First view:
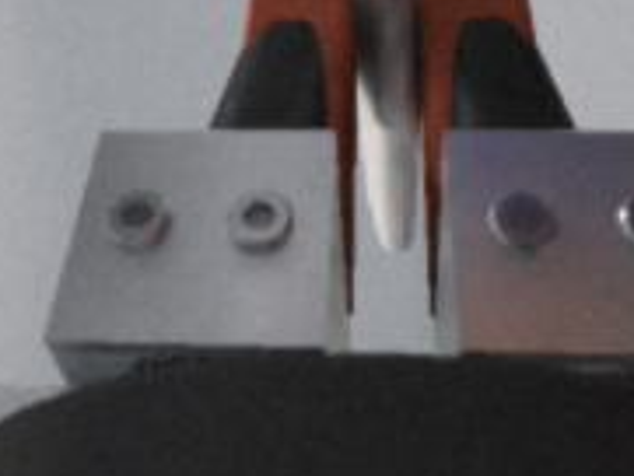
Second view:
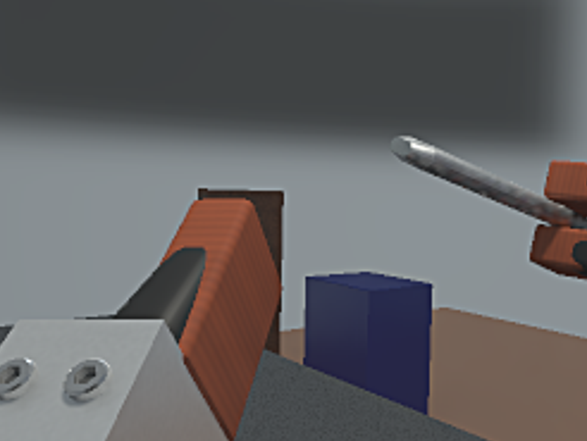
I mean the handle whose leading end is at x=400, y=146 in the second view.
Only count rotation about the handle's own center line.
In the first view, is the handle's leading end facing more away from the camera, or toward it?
away

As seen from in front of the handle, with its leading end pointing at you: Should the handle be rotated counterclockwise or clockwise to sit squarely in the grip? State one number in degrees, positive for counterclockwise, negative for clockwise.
15.7

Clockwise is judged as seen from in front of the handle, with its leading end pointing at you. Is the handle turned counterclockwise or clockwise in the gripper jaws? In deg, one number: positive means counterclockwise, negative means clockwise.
-15.7

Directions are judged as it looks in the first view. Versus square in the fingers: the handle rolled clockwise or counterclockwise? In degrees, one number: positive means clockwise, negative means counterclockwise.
-15.7
